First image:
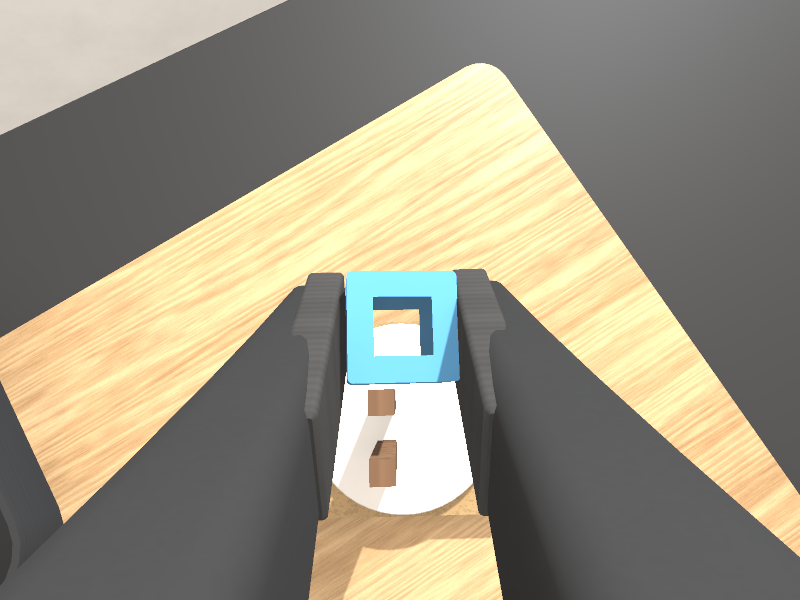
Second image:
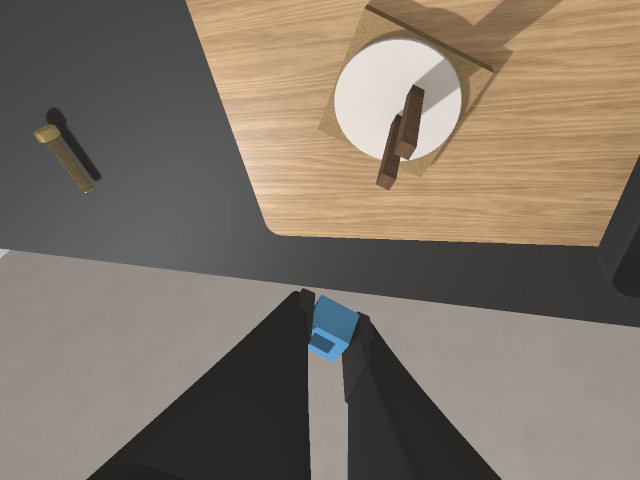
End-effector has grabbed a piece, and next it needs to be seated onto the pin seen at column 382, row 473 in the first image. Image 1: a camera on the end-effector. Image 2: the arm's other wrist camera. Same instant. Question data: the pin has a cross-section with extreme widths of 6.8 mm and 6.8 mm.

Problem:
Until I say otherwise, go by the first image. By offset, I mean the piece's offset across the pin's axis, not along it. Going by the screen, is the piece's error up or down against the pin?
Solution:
The error is up on the screen.
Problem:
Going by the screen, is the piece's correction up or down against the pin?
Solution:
The correction is down on the screen.
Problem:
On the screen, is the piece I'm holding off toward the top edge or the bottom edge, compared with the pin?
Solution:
top
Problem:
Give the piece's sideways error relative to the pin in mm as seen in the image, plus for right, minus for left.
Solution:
+4 mm
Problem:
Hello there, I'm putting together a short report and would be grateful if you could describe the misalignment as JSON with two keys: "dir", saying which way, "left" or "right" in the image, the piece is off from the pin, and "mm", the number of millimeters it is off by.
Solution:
{"dir": "right", "mm": 4}
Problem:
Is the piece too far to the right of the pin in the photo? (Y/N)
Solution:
Y
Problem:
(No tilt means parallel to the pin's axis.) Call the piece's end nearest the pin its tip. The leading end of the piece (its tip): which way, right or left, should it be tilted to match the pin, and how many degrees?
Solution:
Right, 5.9°
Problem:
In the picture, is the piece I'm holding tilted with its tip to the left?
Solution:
Yes
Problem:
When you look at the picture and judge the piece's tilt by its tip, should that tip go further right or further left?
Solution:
The tip should go further right.
